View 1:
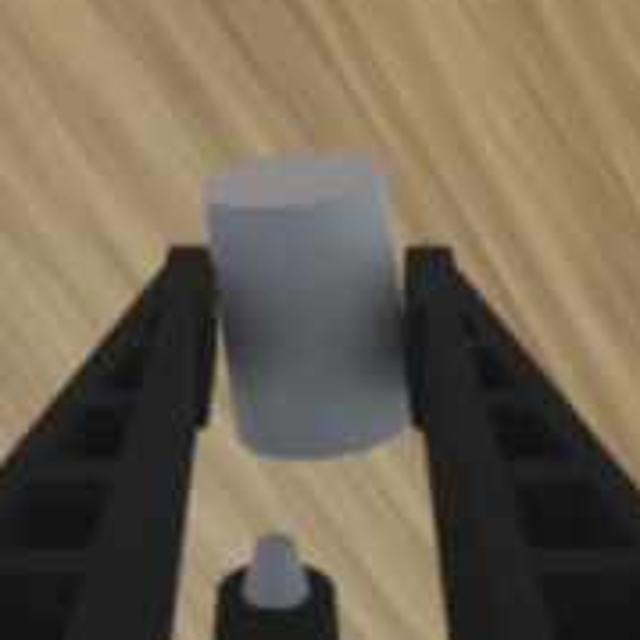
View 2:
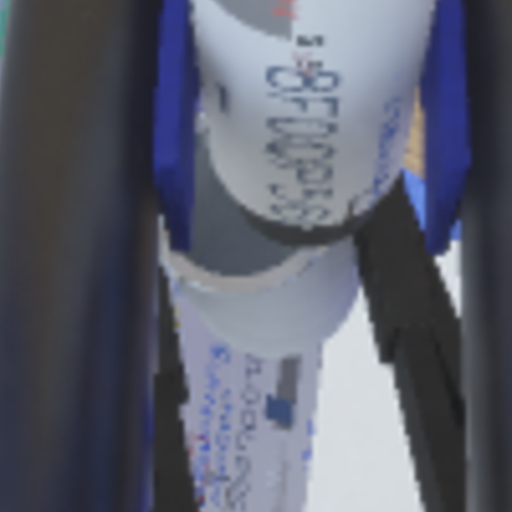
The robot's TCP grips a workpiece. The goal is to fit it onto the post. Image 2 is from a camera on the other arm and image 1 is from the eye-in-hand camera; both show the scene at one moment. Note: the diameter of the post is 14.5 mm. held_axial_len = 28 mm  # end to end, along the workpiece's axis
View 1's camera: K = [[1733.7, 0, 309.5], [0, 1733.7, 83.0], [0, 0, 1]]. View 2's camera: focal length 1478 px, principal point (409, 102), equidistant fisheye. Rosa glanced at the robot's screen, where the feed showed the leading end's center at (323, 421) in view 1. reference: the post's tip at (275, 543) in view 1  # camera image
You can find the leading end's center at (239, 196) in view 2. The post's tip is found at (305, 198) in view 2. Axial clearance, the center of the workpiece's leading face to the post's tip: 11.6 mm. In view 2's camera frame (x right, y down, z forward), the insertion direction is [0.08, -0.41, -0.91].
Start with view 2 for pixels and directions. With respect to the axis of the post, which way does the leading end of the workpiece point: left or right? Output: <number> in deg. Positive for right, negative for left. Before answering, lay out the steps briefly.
Leading end at (239, 196)
20 mm back along its center line: (266, 254)
If it were straight, that would be at (245, 260)
The difference has a component of 21.5 px right
At about 9.19 px/mm, that's 21.5 / 9.19 = 2.3 mm
Its back end leans asin(2.3 / 20) = 7° that way, so its leading end points left
So: -7

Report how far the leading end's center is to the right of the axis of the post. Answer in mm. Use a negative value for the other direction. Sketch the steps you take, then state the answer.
Leading end at (239, 196), post at (305, 198)
Gap along the axis ≈ 11.6 mm
Pushed straight on, it lands at (235, 151)
Its miss has a component of 68.5 px left
Scale that way ≈ 11.33 px/mm
Offset = 68.5 / 11.33 = 6.0 mm
So: -6.0

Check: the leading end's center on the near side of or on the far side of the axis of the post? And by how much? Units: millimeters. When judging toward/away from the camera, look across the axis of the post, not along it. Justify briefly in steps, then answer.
View 2: leading end at (239, 196), post at (305, 198)
View 1: leading end at (323, 421), post at (275, 543)
Let g be the gap along the axis, d the offset away from view 2's camera, and s the offset to the right in view 2
s ≈ -6.0 mm
In view 2 it looks 0.1 mm out along the axis: 0.35 g - 0.94 d - 0.06 s = 0.1
In view 1 it looks 12.8 mm out along the axis: 0.88 g + 0.48 d - 0.07 s = 12.8
Solving: g = 11.6 mm, d = 4.6 mm
So: 4.6 mm to the far side

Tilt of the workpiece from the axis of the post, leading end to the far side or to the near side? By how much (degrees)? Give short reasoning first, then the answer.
Leading end at (239, 196)
20 mm back along its center line: (266, 254)
If it were straight, that would be at (245, 260)
The difference has a component of 5.0 px to the far side
At about 8.74 px/mm, that's 5.0 / 8.74 = 0.6 mm
Its back end leans asin(0.6 / 20) = 2° that way, so its leading end points to the near side
So: 2° to the near side

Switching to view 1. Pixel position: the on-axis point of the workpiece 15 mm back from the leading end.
(307, 293)

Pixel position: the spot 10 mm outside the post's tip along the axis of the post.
(275, 458)

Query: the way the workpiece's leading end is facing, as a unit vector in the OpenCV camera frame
[0.12, 0.97, 0.23]

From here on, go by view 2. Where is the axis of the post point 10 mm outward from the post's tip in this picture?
(304, 235)

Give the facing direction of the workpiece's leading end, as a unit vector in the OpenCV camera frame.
[-0.04, -0.37, -0.93]

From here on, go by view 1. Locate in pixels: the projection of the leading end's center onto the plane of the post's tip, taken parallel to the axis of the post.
(323, 518)
